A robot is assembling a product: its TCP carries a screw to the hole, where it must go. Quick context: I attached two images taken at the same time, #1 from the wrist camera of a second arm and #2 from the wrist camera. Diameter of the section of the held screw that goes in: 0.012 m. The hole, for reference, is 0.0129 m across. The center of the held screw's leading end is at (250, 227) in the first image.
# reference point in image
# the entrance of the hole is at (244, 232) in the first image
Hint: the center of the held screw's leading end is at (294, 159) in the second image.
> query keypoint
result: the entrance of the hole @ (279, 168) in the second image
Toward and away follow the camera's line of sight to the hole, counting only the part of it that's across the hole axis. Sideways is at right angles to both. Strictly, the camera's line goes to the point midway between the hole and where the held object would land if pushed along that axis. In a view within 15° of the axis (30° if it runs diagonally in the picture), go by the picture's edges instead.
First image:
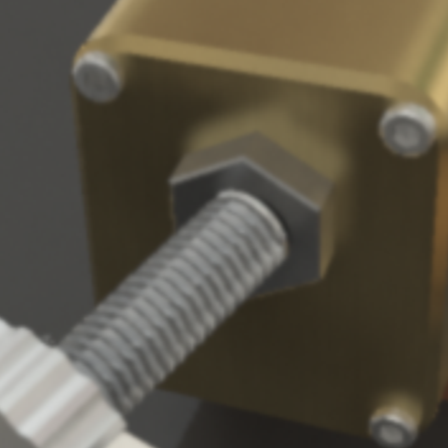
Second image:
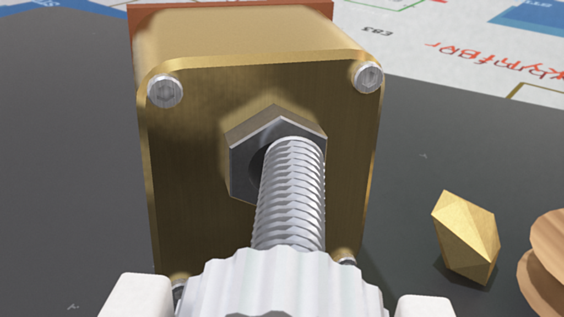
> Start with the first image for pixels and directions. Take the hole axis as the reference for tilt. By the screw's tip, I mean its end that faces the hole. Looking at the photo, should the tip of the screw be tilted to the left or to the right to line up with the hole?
To the left.
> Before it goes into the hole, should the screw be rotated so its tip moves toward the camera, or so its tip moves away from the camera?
It should be rotated so its tip moves away from the camera.
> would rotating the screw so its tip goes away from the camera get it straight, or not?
yes
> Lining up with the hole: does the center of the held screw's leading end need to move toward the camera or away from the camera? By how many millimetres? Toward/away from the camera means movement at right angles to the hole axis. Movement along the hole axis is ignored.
Away, 4.1 mm
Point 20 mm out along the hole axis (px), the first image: (189, 331)
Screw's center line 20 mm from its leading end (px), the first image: (149, 324)
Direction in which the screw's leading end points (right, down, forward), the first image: [0.63, -0.60, 0.49]
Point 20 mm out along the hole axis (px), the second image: (308, 228)
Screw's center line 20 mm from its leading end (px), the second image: (289, 230)
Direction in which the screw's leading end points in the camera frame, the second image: [0.06, -0.58, 0.81]
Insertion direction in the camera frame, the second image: [-0.26, -0.49, 0.83]
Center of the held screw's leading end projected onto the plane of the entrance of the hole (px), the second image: (289, 151)
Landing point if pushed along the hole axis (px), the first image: (259, 212)
